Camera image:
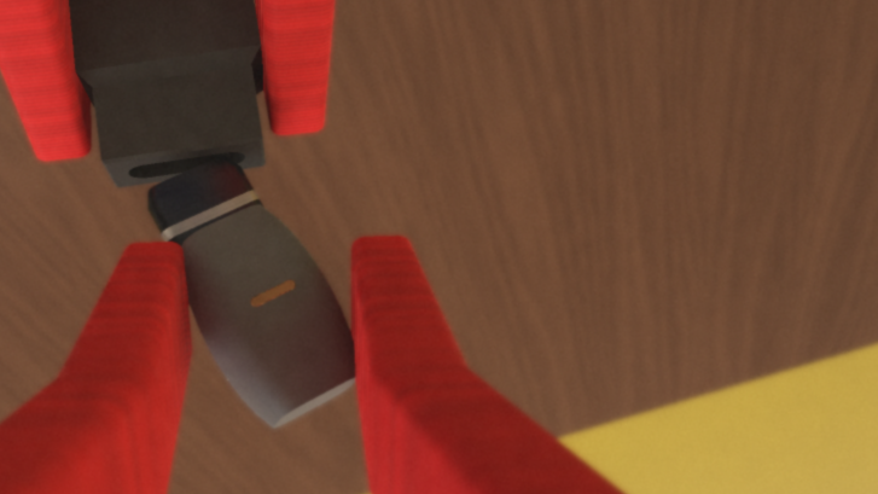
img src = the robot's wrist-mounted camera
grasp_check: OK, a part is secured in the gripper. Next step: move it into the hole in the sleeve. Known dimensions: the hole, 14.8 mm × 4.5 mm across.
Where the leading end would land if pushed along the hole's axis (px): x=185, y=159
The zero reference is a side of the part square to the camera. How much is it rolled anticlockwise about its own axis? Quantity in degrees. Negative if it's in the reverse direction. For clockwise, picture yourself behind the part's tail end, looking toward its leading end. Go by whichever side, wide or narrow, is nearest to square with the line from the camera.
-15
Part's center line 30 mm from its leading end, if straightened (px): x=221, y=415
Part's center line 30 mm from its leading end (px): x=306, y=385
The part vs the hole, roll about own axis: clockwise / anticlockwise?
Clockwise
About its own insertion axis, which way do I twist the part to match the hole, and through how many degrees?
Counterclockwise, through 11 degrees.
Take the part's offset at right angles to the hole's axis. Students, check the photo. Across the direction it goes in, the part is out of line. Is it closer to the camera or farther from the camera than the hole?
Closer
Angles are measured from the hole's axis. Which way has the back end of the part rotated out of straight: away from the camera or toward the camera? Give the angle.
Toward the camera, 2°
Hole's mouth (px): x=187, y=165
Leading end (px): x=187, y=174
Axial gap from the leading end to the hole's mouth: 2.0 mm
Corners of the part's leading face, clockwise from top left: x=148, y=187, x=226, y=153, x=224, y=162, x=148, y=195
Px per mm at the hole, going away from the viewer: 2.9
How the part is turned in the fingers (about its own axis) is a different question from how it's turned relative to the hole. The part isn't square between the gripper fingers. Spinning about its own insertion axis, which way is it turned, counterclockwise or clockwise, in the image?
clockwise
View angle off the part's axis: 69 degrees
